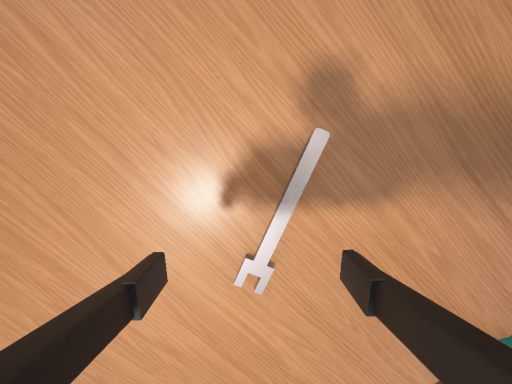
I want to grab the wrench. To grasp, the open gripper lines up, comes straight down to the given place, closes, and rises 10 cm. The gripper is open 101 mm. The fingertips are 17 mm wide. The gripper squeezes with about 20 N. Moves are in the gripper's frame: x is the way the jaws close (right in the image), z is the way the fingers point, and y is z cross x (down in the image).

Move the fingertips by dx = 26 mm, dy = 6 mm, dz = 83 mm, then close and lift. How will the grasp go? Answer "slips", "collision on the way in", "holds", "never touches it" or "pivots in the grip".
holds

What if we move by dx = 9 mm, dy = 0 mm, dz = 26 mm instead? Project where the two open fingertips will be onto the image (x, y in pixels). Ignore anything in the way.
[196, 244] and [335, 242]

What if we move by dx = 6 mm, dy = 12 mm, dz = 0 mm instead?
[179, 284] and [348, 282]
